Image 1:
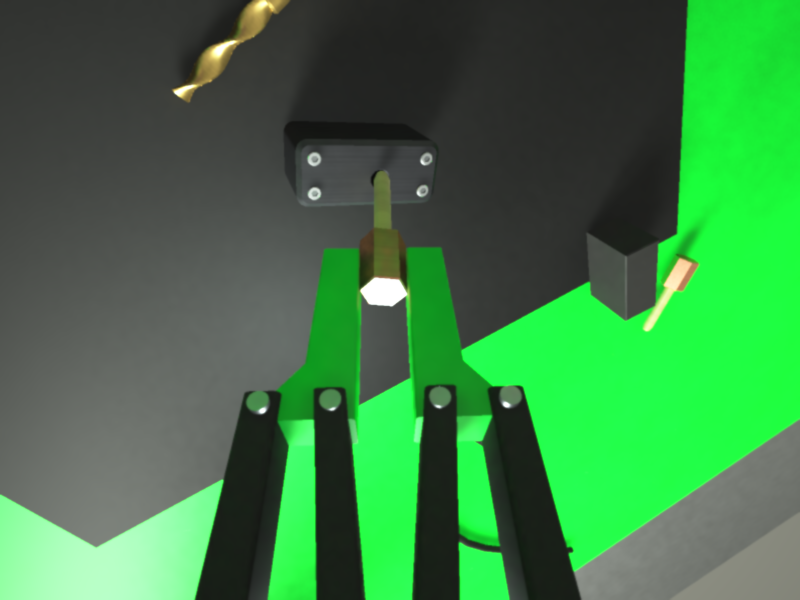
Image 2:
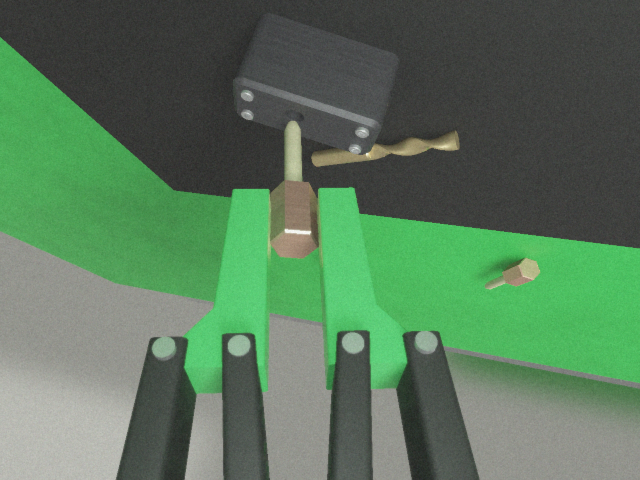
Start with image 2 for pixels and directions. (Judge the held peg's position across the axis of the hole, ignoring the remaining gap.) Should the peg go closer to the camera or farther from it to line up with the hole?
Closer

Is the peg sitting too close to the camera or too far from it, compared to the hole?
Too far

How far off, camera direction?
2 mm too far from the camera.

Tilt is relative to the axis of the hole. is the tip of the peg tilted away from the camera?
yes

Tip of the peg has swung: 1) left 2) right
1

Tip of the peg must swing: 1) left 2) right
2
